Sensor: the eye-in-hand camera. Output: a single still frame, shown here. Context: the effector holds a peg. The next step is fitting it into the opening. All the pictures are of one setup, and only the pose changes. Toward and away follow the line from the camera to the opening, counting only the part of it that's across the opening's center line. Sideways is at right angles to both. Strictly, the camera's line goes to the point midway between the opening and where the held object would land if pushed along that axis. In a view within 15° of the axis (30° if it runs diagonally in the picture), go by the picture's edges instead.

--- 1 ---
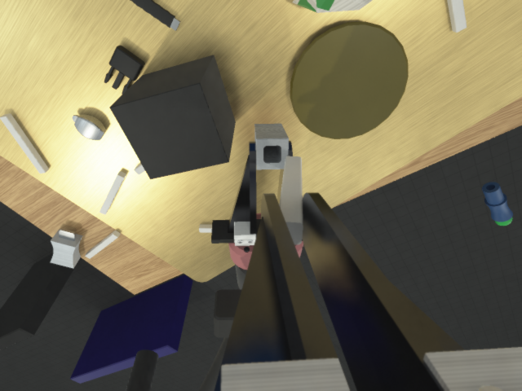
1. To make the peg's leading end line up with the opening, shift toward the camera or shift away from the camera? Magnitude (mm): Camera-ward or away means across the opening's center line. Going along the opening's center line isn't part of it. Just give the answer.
9.0 mm toward
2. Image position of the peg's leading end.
x=293, y=164
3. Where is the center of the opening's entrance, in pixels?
x=272, y=154
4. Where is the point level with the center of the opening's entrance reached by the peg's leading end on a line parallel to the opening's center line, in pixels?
x=292, y=163

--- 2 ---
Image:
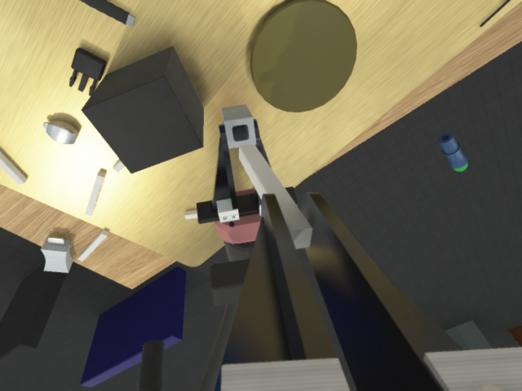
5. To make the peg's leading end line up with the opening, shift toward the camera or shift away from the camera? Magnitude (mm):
2.6 mm toward
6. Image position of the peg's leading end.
x=247, y=152
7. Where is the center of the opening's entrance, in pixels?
x=240, y=133
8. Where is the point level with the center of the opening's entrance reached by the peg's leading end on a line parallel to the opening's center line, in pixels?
x=241, y=137

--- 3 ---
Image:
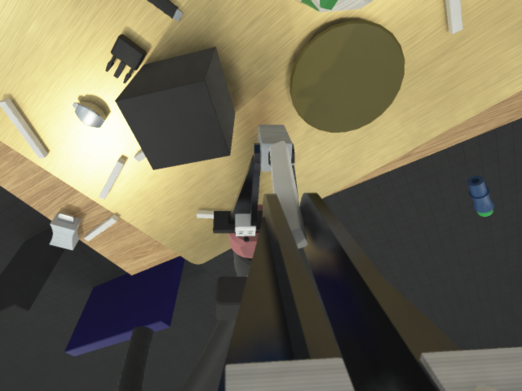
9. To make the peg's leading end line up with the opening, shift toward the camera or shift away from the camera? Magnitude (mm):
8.9 mm away
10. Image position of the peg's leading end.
x=279, y=150
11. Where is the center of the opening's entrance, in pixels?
x=276, y=157
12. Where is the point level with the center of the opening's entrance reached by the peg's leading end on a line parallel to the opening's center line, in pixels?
x=277, y=142

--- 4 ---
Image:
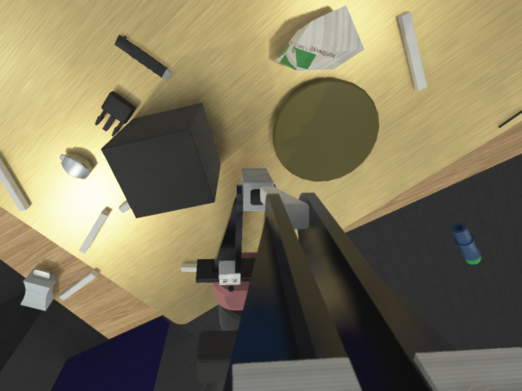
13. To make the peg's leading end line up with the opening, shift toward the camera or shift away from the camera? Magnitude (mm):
1.5 mm away
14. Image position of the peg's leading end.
x=268, y=194
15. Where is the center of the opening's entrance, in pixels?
x=258, y=197
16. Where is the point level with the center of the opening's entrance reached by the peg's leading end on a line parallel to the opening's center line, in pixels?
x=267, y=191

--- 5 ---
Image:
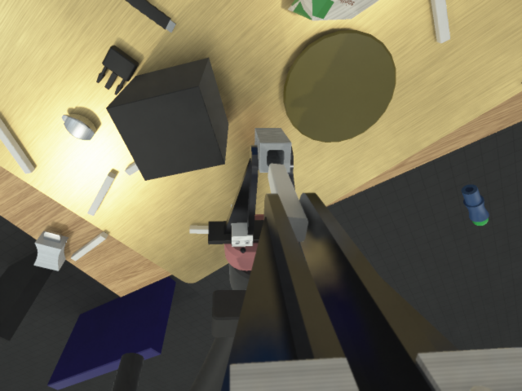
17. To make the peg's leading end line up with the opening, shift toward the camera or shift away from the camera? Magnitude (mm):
5.7 mm toward
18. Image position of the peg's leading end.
x=276, y=171
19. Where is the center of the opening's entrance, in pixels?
x=275, y=158
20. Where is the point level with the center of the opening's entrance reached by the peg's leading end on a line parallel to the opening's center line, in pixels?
x=275, y=168

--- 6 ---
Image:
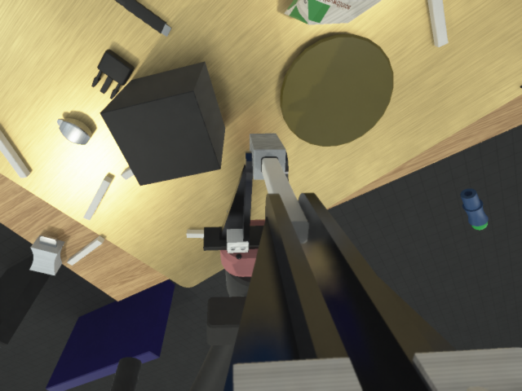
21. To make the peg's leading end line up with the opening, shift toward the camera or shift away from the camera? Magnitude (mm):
0.0 mm
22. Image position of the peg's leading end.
x=269, y=165
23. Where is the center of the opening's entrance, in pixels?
x=269, y=165
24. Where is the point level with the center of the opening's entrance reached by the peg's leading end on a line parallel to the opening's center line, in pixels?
x=269, y=165

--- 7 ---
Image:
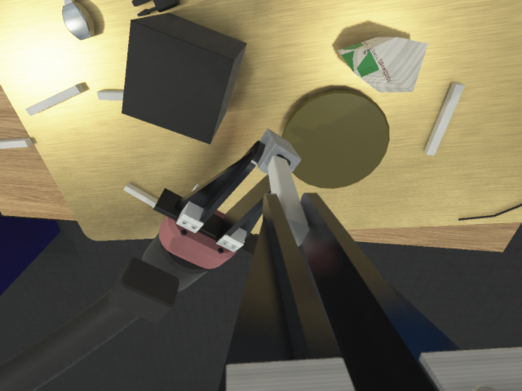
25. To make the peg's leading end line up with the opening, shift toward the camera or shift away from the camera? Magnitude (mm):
1.2 mm away
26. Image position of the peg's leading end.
x=277, y=164
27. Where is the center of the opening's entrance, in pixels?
x=280, y=164
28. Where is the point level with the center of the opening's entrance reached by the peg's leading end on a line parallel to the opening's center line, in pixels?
x=277, y=163

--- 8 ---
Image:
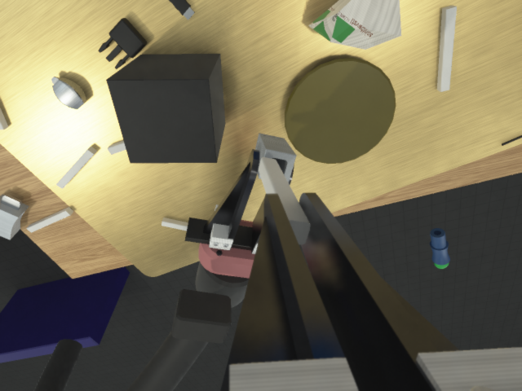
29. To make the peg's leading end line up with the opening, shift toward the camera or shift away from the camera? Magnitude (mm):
3.6 mm away
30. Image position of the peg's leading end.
x=267, y=165
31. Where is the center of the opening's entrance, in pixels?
x=277, y=167
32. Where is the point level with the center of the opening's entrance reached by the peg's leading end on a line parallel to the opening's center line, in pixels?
x=267, y=165
